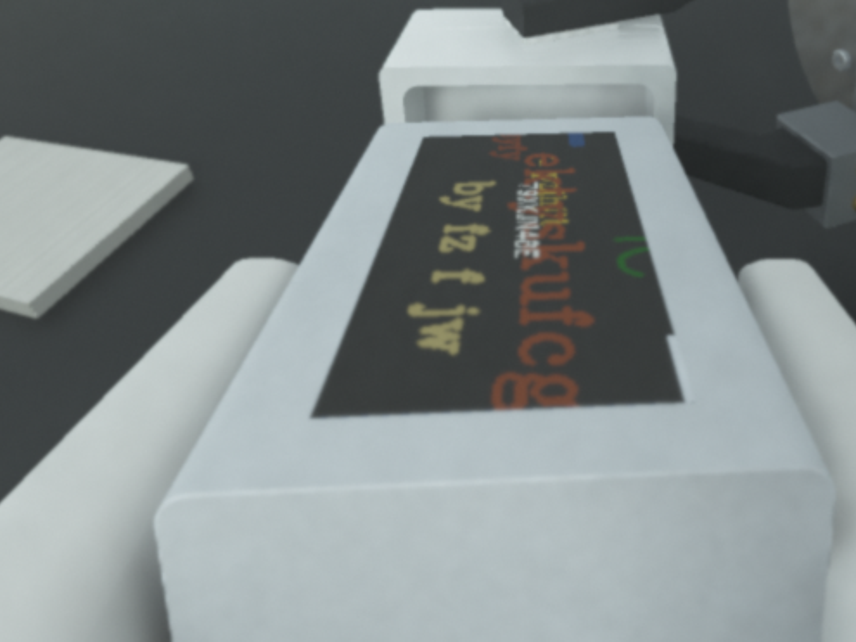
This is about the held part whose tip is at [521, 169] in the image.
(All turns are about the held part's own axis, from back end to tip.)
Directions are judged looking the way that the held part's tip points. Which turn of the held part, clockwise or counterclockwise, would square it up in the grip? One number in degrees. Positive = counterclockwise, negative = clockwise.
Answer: 0
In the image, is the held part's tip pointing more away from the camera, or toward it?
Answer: Away
